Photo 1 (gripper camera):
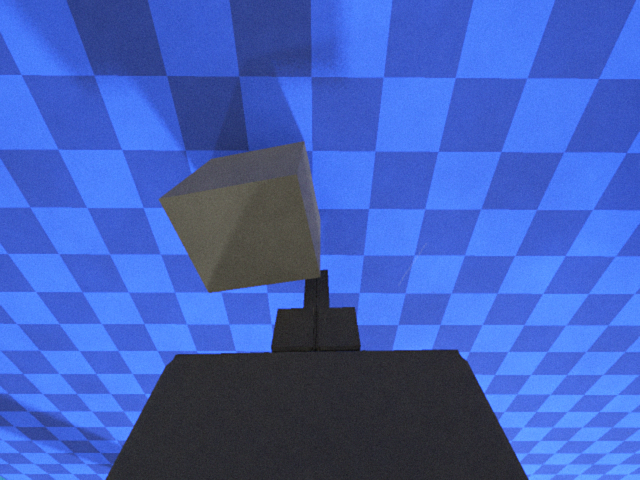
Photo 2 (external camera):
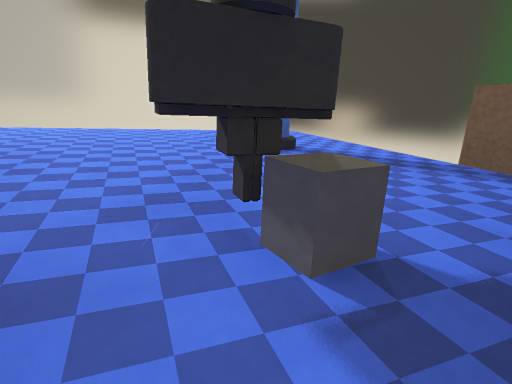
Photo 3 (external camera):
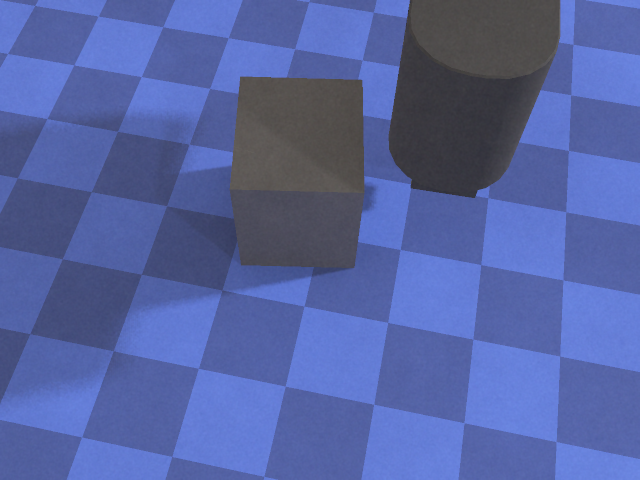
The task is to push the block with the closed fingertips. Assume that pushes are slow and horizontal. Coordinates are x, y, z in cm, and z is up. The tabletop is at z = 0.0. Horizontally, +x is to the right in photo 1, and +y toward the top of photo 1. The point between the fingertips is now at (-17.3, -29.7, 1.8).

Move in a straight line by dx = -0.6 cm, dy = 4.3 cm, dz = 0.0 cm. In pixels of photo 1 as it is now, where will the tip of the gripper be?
(303, 211)

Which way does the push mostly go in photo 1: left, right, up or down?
up

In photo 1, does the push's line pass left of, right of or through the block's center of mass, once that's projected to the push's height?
Right of it

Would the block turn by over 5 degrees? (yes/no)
yes

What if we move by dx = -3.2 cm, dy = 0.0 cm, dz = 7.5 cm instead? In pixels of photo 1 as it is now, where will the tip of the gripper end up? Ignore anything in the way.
(213, 436)

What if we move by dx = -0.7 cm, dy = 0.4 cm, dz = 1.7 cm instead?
(303, 296)

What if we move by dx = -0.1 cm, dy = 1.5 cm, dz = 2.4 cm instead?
(314, 289)

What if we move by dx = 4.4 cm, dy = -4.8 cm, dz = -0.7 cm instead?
(384, 329)
